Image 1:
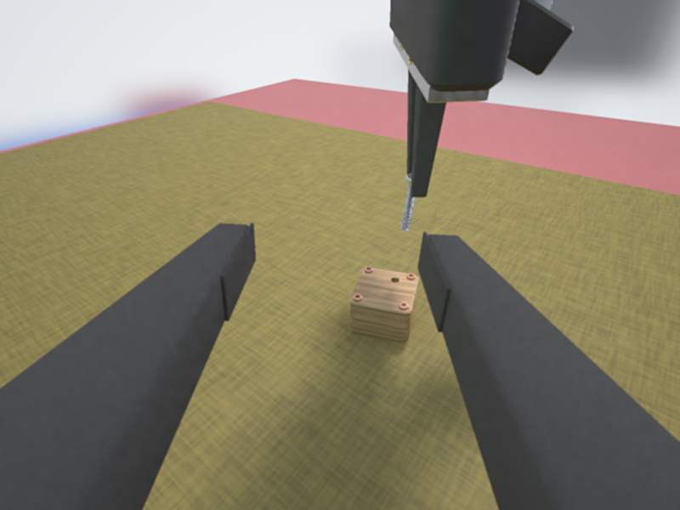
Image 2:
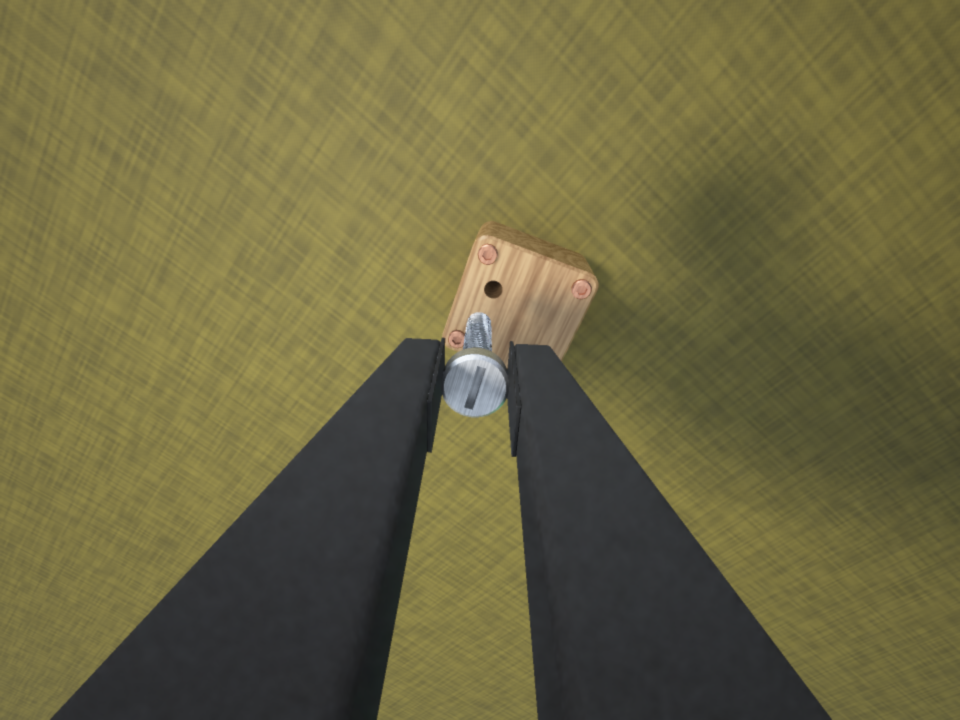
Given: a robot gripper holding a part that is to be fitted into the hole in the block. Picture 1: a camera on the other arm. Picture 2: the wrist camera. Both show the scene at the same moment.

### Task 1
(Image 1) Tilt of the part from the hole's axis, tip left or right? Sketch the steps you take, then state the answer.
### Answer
Tip at (404, 228)
20 mm back along its center line: (410, 203)
If it were straight, that would be at (406, 202)
The difference has a component of 3.4 px right
At about 1.59 px/mm, that's 3.4 / 1.59 = 2.1 mm
Its tail end leans asin(2.1 / 20) = 6° that way, so its tip points left
So: Left
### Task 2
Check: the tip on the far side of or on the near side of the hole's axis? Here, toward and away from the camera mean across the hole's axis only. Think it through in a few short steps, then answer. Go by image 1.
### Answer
Image 1: tip at (404, 228), hole at (395, 279)
Image 2: tip at (479, 323), hole at (493, 289)
Let g be the gap along the axis, d the offset away from image 1's camera, and s the offset to the right in image 1
s ≈ 4.0 mm
In image 1 it looks 34.5 mm out along the axis: 0.78 g + 0.62 d - 0.01 s = 34.5
In image 2 it looks -2.1 mm across the axis (right is positive): -1.0 d + 0.07 s = -2.1
Solving: g = 42.4 mm, d = 2.4 mm
So: Far side
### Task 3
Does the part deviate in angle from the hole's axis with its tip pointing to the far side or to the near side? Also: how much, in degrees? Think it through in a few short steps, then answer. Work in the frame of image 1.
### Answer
If it were straight, the part would be seen about 59° from end-on
It's seen about 57° from end-on
Its tail end leans 59 - 57 = 2° to the near side, so its tip points to the far side
So: 2 degrees to the far side
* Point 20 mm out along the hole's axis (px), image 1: (396, 257)
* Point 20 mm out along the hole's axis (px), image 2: (489, 309)
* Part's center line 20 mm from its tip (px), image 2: (477, 350)
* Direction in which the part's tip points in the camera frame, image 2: [0.02, -0.36, 0.93]
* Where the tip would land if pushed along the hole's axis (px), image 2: (489, 276)
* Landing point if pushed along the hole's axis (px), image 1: (400, 278)
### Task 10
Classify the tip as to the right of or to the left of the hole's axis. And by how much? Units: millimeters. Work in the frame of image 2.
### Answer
2.2 mm left
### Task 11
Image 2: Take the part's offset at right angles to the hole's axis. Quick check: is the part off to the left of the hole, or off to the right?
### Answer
It's off to the left.
